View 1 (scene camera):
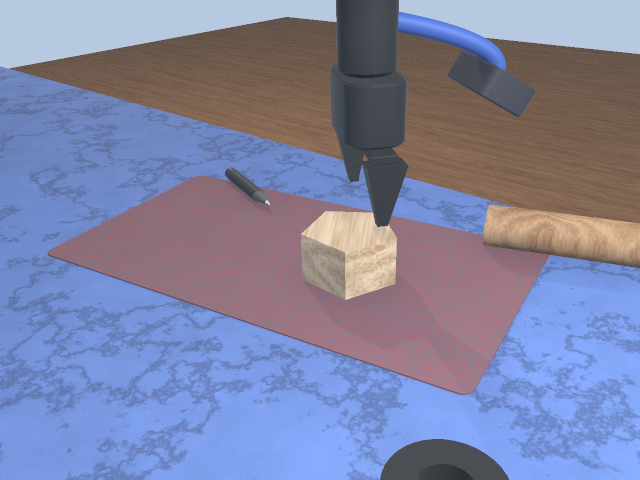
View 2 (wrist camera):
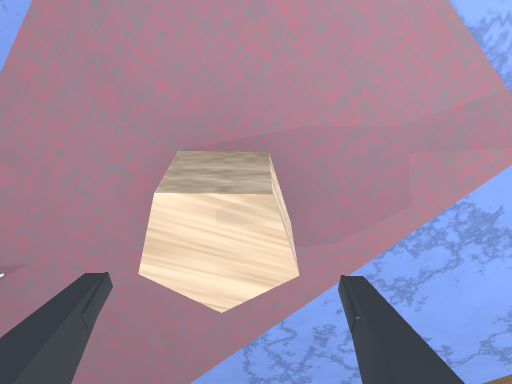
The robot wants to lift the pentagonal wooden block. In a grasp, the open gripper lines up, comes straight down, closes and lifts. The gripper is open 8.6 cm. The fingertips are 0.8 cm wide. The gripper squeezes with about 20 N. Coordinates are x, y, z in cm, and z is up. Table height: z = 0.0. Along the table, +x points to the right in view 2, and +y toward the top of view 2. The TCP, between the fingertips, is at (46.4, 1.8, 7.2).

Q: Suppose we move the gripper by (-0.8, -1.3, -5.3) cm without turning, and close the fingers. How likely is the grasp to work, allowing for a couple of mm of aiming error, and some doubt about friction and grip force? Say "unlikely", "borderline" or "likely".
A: likely

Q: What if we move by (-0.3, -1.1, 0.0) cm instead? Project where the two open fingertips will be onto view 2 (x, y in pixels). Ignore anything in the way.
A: (109, 298) and (326, 300)

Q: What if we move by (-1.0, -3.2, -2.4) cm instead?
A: (127, 288) and (299, 290)
